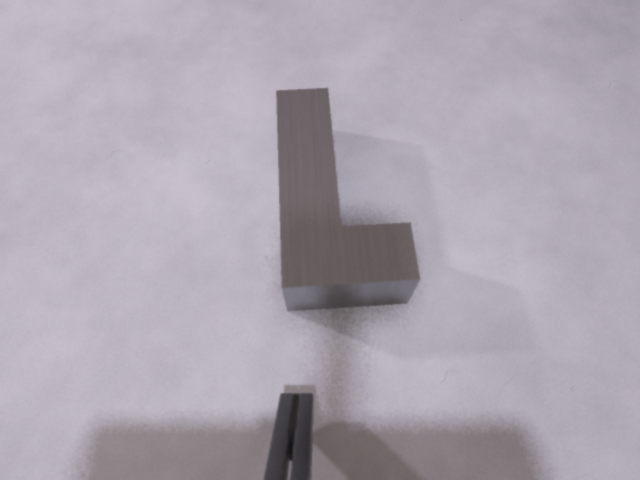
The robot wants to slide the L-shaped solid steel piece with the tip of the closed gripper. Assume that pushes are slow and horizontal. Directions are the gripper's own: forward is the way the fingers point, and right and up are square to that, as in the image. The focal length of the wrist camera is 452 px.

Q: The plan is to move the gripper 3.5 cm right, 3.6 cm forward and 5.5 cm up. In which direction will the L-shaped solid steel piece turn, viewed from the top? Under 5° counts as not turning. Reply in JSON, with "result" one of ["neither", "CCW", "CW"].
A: {"result": "CCW"}

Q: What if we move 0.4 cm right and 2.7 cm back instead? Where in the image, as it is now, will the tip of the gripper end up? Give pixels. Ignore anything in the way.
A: (302, 448)

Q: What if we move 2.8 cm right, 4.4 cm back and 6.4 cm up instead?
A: (389, 265)

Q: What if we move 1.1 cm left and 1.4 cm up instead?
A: (268, 373)
